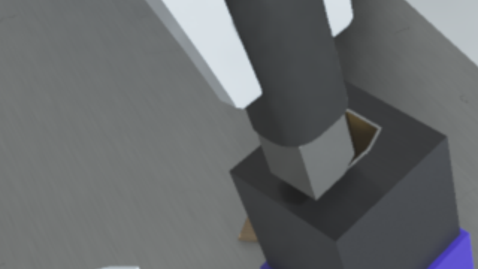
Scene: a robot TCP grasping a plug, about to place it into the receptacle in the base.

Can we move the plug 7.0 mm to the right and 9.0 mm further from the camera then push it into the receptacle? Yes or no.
Yes. It's already straight, so go ahead.
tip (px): (316, 165)
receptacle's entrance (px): (340, 139)
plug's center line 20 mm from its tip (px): (297, 103)
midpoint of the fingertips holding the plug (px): (291, 62)
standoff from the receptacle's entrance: 2.9 mm
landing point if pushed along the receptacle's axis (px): (319, 174)
